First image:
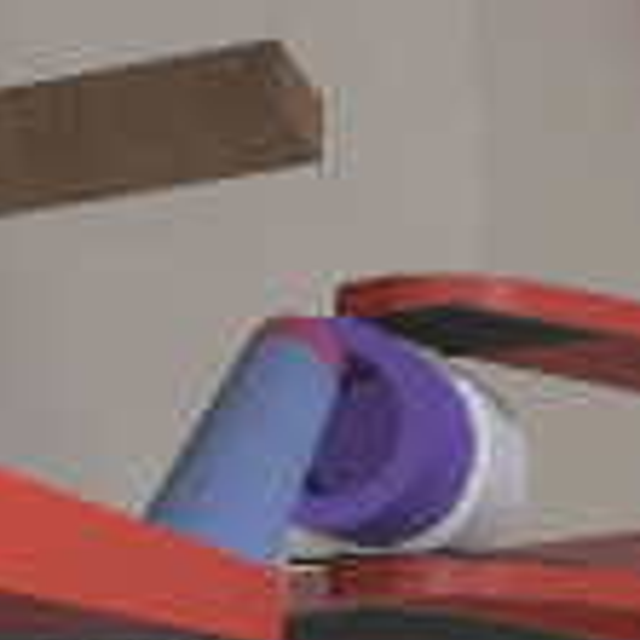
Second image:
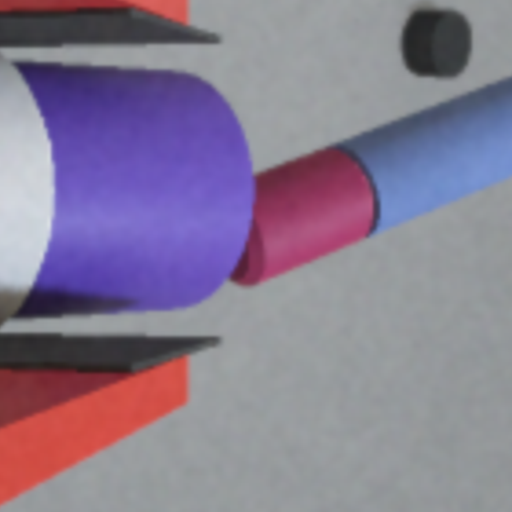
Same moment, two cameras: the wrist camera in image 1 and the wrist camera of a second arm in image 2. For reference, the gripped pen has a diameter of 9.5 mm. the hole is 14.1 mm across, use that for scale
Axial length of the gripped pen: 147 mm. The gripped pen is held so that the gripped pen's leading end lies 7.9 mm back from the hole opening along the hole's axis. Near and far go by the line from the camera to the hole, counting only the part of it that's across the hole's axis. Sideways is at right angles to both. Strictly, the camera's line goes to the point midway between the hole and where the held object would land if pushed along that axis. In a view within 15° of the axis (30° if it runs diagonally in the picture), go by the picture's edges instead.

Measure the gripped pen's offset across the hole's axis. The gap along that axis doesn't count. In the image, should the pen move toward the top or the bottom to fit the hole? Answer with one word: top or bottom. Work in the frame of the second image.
top

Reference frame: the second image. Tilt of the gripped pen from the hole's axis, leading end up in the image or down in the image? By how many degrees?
18° down

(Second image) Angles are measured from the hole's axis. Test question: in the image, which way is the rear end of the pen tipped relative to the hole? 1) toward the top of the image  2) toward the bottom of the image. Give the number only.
1

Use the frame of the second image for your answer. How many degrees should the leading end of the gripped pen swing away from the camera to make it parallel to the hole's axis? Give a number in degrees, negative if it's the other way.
-12

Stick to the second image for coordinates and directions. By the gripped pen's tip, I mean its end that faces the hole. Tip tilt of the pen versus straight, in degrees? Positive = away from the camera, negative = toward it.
+12°

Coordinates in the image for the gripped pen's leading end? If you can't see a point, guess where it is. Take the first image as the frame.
(293, 363)

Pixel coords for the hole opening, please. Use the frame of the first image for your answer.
(325, 422)

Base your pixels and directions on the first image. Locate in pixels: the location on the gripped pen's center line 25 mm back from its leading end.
(271, 410)

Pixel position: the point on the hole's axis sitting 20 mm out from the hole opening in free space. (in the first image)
(268, 394)

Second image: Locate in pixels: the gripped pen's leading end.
(224, 241)

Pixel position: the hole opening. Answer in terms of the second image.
(168, 190)

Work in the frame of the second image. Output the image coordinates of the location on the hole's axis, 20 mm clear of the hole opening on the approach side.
(323, 190)

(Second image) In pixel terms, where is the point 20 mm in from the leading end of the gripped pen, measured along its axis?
(388, 175)

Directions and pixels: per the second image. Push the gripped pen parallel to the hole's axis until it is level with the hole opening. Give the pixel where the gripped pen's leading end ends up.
(159, 243)

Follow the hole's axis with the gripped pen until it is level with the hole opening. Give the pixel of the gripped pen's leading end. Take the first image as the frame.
(315, 375)

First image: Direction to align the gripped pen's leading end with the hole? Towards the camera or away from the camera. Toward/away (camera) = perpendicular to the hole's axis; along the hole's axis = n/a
towards

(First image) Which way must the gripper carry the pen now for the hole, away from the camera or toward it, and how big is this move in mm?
Toward the camera, 3 mm.
